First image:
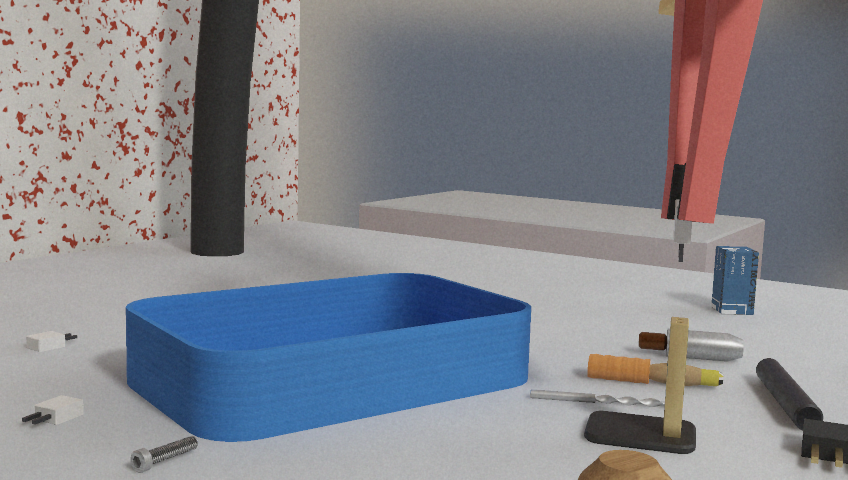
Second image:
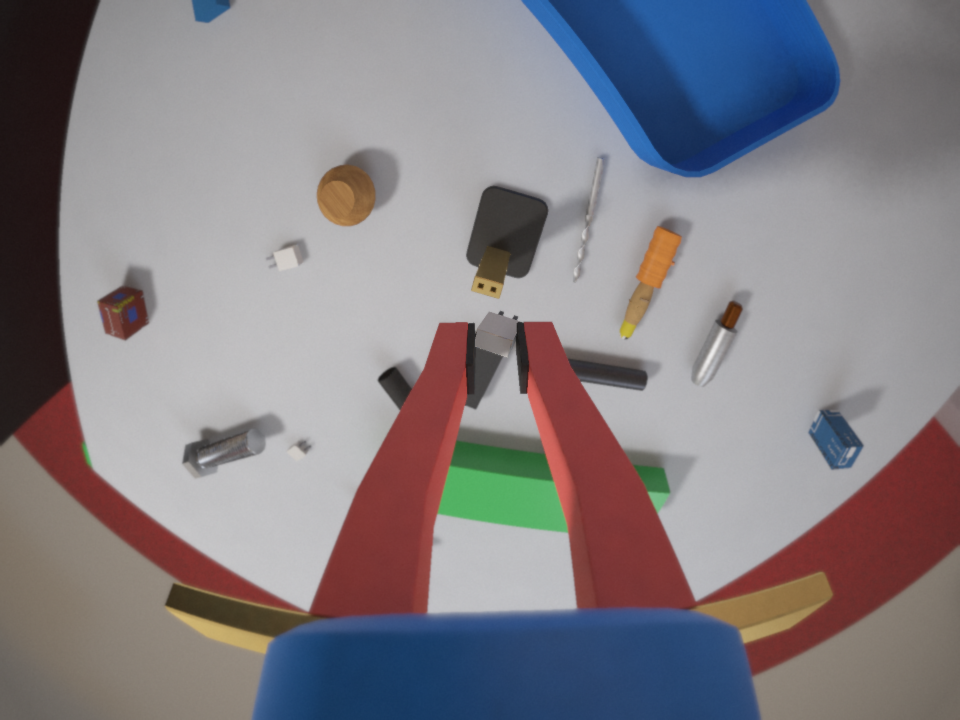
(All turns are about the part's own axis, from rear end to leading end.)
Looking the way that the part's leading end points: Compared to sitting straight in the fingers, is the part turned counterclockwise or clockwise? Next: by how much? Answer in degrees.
Clockwise, 14 degrees
